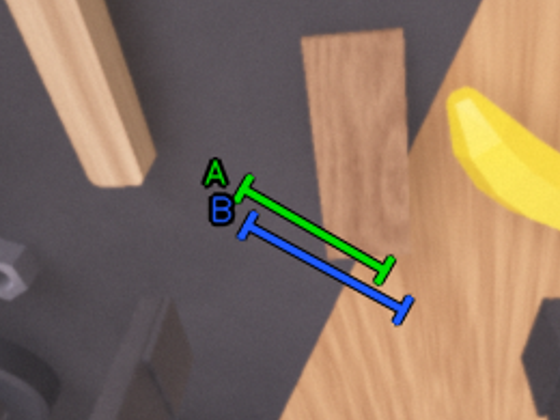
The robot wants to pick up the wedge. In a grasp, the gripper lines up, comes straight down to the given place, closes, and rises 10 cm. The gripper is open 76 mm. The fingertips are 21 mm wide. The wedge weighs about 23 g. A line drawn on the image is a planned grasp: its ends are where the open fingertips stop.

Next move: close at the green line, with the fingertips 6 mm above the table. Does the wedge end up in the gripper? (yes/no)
no
